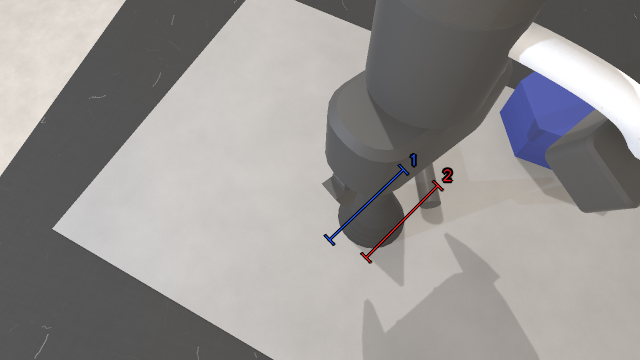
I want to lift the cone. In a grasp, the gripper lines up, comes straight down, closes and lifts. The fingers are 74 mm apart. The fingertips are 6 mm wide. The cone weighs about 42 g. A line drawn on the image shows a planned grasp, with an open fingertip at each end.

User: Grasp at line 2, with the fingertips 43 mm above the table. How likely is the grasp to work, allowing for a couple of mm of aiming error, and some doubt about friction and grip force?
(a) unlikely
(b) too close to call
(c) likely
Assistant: a
